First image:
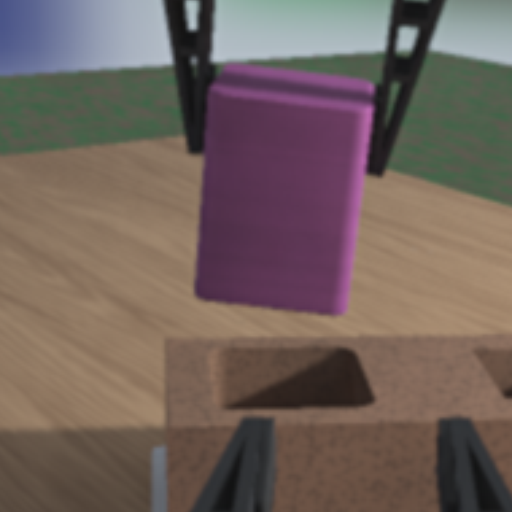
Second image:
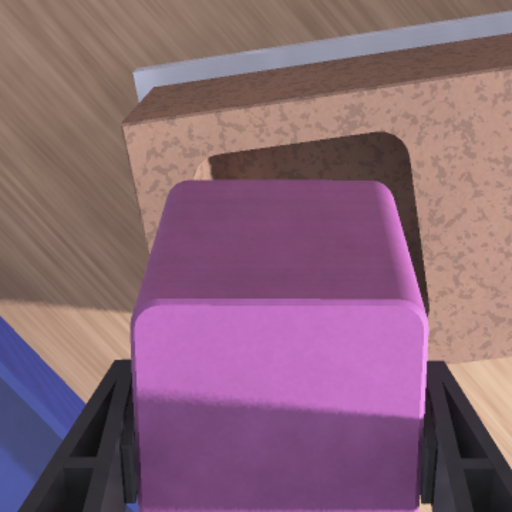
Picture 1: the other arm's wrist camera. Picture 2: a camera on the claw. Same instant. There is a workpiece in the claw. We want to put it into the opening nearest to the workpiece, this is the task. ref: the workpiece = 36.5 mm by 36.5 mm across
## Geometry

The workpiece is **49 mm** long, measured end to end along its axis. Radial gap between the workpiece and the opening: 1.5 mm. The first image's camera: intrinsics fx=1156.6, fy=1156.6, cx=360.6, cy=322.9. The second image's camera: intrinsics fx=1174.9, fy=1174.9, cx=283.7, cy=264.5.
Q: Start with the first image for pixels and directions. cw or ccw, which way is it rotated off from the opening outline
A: cw
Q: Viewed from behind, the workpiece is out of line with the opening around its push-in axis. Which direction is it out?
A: Clockwise
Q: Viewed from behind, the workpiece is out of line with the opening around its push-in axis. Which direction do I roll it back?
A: Counterclockwise
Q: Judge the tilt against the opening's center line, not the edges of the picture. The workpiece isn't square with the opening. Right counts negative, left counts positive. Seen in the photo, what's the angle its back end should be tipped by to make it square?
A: 4°
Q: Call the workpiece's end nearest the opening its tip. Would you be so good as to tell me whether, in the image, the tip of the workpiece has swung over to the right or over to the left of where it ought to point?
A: It has swung 4° over to the left.
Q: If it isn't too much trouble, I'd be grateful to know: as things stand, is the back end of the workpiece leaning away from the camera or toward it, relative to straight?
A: Toward
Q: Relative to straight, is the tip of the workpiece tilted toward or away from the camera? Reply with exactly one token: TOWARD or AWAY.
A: AWAY
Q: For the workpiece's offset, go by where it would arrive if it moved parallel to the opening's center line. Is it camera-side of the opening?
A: No.
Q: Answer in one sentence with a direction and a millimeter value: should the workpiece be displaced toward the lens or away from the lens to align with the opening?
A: It should be displaced 2 mm toward the lens.
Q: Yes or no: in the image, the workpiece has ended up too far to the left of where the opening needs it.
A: Yes
